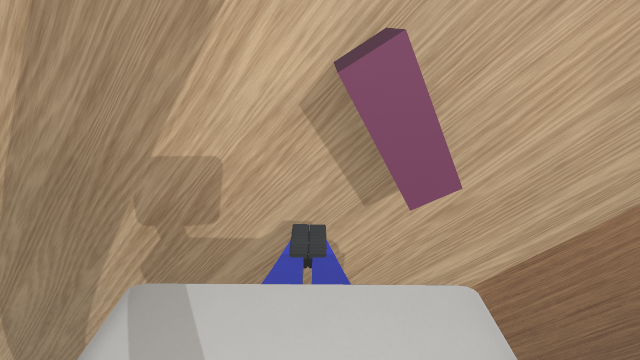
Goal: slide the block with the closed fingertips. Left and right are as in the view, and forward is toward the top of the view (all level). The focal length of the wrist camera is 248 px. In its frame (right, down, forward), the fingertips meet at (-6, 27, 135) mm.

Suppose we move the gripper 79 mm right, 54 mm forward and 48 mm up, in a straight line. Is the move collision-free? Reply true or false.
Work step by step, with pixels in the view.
Path of the gripper's tip: (309, 228) to (599, 205)
Height above the table: 14 mm to 62 mm
Nothing is in the way.
Answer: true

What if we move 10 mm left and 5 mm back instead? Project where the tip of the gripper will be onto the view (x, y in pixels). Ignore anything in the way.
(291, 235)

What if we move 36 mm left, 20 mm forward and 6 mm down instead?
(239, 192)

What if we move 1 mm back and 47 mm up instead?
(305, 317)

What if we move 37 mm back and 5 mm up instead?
(310, 279)
